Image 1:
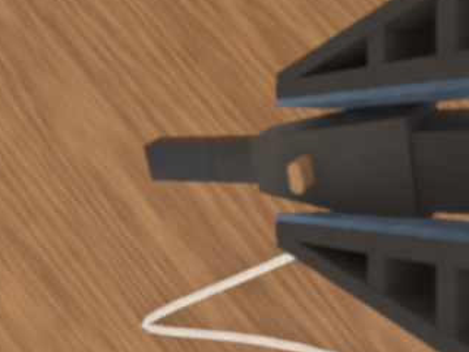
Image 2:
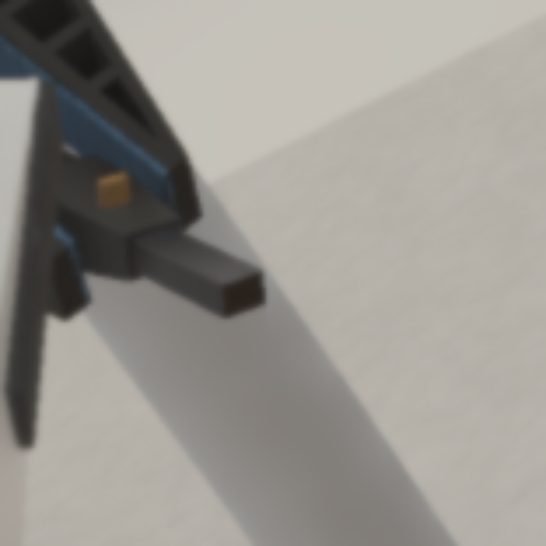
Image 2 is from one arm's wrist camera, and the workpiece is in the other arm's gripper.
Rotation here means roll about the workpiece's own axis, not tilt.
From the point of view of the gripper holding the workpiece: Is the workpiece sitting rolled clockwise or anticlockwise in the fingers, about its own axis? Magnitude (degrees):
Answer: 20 degrees anticlockwise
